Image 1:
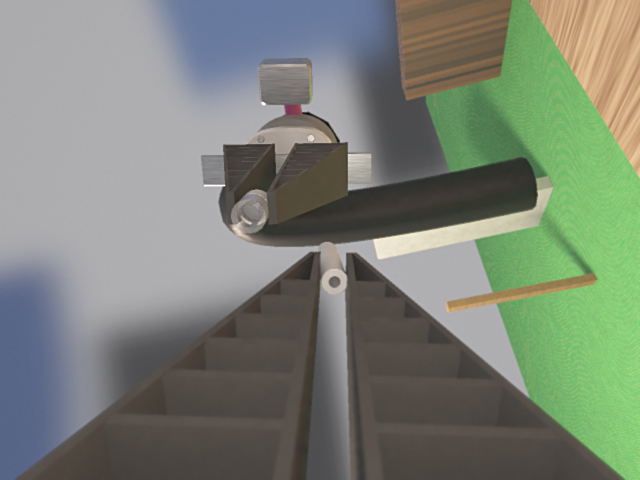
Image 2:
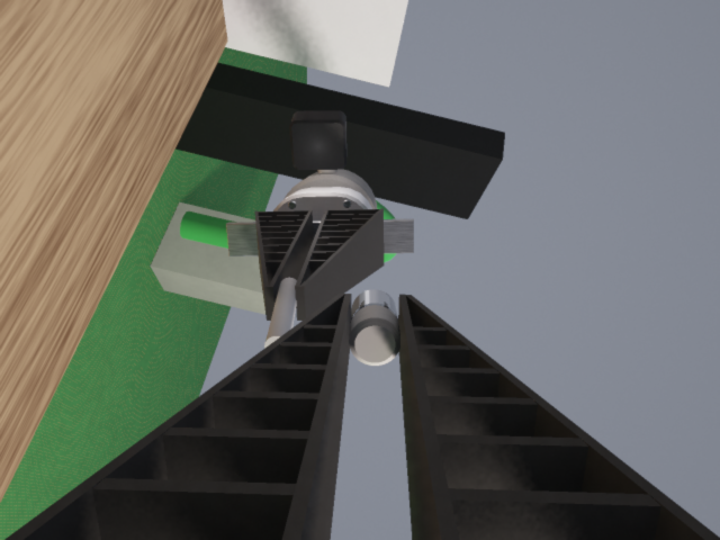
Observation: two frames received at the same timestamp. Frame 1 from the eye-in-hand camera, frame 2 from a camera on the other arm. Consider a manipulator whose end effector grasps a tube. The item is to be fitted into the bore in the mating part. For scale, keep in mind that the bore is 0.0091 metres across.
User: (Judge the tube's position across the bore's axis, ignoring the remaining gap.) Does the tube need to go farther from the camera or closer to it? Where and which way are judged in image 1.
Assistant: Closer to the camera, by 2.2 mm.

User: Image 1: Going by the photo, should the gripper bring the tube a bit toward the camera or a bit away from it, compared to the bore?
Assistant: A bit toward the camera, 2.2 mm.

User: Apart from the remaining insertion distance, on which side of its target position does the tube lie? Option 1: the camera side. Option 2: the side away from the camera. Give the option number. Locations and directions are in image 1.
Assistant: 2

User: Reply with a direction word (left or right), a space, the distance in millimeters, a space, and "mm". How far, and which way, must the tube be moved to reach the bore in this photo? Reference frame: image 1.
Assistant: left 33.6 mm

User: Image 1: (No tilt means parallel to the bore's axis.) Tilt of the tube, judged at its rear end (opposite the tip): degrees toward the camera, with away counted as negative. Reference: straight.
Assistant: 7.2°

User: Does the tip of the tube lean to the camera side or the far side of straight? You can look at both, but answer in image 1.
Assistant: It leans to the far side, by 7.2°.
